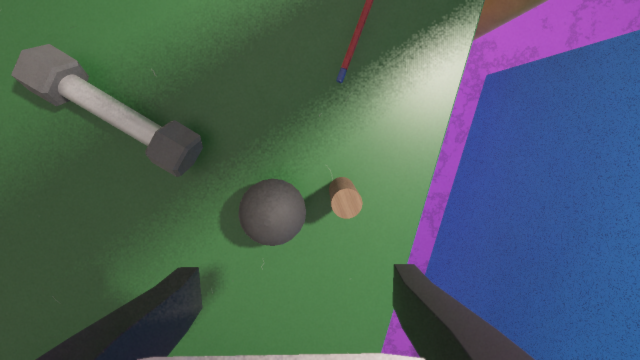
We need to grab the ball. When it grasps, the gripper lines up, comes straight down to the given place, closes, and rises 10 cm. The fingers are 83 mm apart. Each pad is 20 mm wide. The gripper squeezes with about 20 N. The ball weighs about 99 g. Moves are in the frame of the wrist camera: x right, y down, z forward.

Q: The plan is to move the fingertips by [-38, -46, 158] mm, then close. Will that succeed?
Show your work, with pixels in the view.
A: Open fingertips: [227, 180] and [313, 179]
Their height above the table: 47 mm
Way in: clear.
The fingers overlap it by 9 mm from their tips.
They meet a corner or a slope.
That's too steep for friction to hold.
Answer: No

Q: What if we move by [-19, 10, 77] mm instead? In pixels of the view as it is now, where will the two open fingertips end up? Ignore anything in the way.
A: [216, 262] and [337, 260]

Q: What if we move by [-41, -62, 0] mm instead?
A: [105, 143] and [297, 140]
